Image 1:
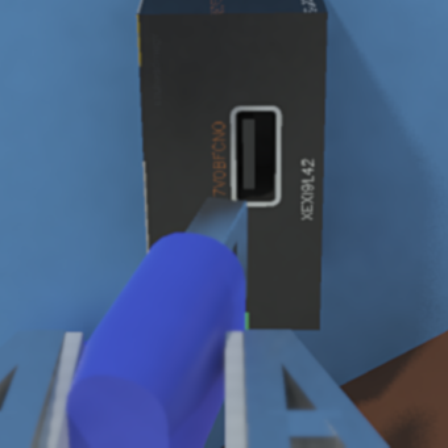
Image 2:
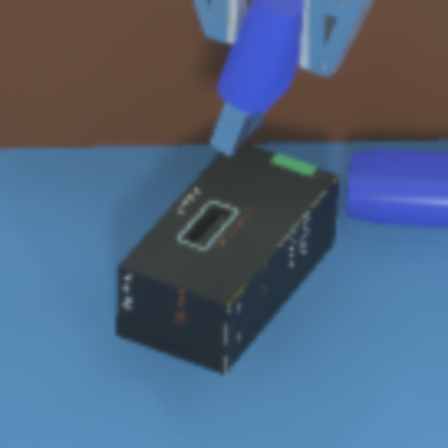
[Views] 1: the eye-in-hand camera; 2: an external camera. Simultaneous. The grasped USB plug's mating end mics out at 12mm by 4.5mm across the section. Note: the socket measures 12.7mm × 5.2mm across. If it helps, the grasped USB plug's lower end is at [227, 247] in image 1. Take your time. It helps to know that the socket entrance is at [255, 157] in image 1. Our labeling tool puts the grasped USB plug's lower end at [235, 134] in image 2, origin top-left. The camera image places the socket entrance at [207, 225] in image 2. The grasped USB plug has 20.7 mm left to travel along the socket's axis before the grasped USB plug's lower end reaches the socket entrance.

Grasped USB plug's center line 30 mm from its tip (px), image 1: [136, 413]
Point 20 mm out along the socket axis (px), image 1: [261, 228]
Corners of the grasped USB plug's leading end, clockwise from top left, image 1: [207, 195], [247, 200], [247, 297], [208, 291]

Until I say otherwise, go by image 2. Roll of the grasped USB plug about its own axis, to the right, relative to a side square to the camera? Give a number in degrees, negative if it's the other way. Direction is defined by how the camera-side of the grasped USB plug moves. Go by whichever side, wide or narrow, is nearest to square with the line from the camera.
-15
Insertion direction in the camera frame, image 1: [0.00, -0.37, 0.93]
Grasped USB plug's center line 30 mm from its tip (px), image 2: [282, 10]
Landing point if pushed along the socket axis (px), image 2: [230, 225]

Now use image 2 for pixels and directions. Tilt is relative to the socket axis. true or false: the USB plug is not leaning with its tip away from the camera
false
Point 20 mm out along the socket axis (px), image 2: [212, 137]
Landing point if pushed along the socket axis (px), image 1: [227, 171]

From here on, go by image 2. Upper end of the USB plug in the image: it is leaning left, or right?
right

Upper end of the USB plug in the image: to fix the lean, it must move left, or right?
left
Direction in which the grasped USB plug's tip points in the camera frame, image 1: [0.26, -0.37, 0.89]

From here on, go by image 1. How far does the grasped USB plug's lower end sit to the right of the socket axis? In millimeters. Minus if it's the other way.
-3.7

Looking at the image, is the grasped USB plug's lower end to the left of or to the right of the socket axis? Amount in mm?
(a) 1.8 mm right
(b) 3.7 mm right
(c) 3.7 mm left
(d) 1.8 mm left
c
